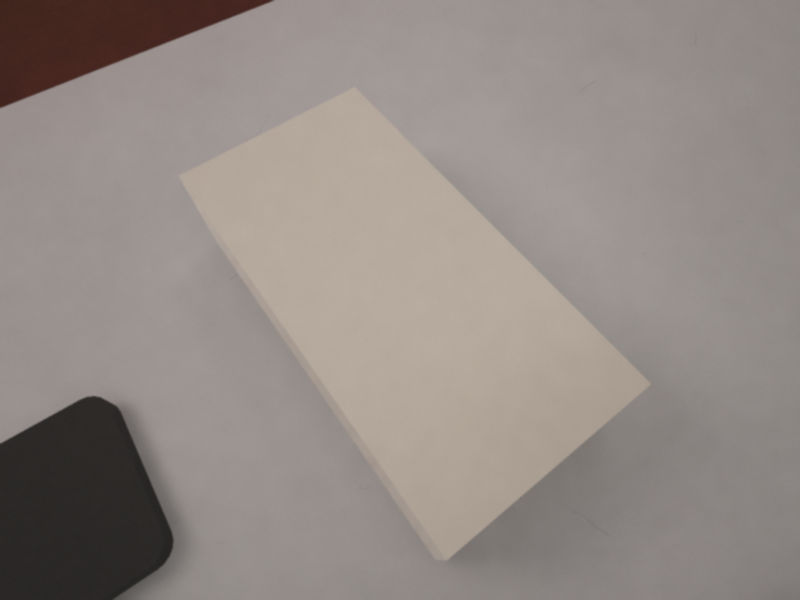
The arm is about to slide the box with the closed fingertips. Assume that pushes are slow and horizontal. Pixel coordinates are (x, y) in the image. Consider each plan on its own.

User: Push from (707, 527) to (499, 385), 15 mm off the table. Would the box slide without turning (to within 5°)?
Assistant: Yes.

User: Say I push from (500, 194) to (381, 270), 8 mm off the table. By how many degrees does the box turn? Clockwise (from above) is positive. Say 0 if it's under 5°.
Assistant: -15

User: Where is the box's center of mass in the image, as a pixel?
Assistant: (390, 300)

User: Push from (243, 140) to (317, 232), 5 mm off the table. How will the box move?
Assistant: It slides along with almost no turn.

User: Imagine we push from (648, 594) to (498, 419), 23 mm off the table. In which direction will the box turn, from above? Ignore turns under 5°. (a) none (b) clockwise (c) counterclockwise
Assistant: a
